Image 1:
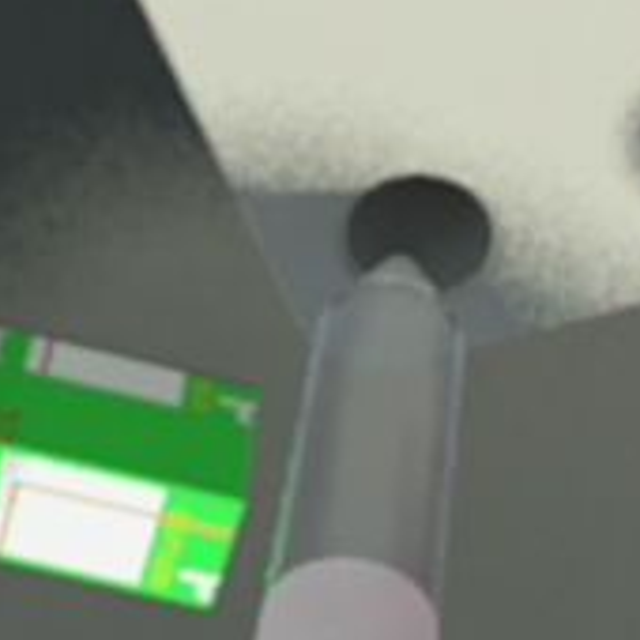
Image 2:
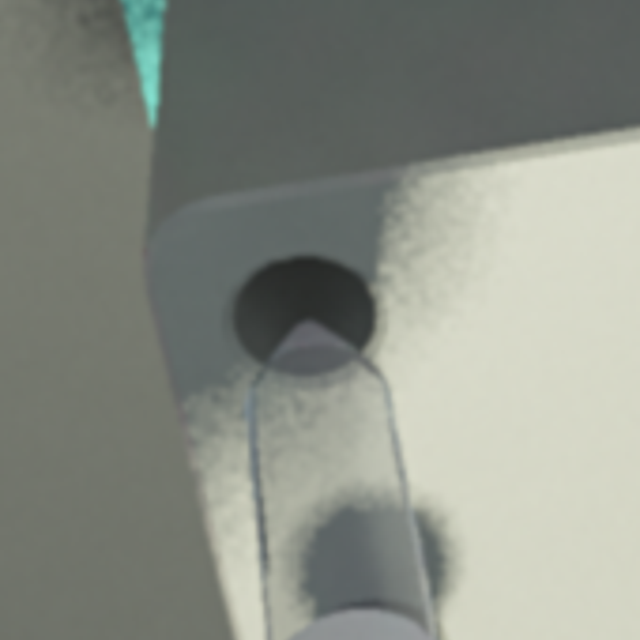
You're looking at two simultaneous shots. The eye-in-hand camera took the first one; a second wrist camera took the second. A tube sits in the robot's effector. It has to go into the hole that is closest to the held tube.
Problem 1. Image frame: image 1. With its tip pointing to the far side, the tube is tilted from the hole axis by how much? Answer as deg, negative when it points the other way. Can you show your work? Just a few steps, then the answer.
If it were straight, the tube would be seen about 36° from end-on
It's seen about 33° from end-on
Its back end leans 36 - 33 = 3° to the near side, so its tip points to the far side
Answer: 3
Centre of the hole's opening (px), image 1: (419, 241)
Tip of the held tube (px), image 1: (400, 271)
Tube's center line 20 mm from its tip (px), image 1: (377, 431)
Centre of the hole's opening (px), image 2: (305, 323)
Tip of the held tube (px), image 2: (308, 337)
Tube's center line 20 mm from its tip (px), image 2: (330, 490)
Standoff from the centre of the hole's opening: 3.9 mm
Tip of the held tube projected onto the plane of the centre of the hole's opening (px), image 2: (307, 308)
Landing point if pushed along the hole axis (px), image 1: (401, 241)

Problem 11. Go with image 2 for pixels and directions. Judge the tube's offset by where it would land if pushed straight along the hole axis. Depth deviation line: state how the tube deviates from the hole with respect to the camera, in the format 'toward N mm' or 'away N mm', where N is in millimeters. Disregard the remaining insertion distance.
toward 1.3 mm

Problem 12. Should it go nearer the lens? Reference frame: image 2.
No
